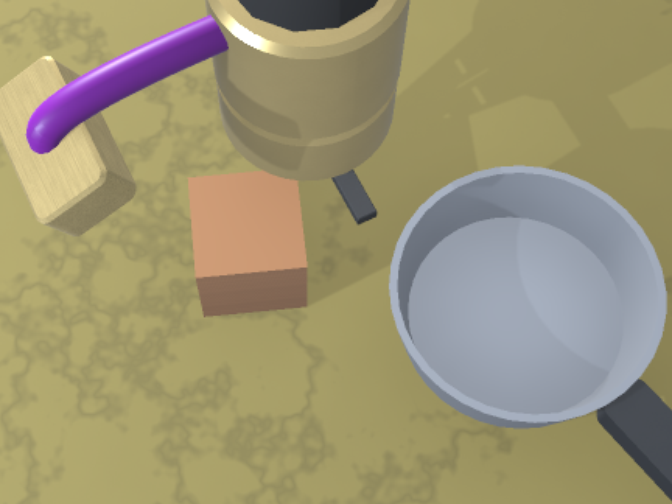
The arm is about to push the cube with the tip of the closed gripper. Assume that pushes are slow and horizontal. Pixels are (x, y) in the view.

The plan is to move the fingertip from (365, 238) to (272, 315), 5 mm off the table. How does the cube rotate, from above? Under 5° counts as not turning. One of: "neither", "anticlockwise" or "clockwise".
clockwise
